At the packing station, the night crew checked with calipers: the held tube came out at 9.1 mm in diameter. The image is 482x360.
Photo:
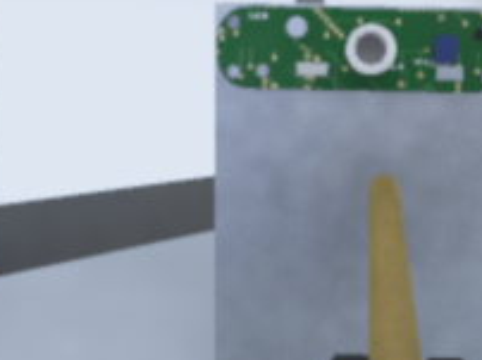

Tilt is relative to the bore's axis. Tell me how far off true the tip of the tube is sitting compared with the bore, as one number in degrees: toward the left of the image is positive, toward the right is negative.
-2°
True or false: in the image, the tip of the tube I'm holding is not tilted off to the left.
True
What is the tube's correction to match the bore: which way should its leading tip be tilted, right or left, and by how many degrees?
Left, 2 degrees
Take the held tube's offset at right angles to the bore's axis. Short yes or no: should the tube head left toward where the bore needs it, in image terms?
Yes
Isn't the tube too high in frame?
No
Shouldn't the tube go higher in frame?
Yes
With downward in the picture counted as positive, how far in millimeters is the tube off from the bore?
+42 mm
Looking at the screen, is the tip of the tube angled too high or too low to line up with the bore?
Too high
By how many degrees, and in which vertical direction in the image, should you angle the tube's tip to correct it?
8° down
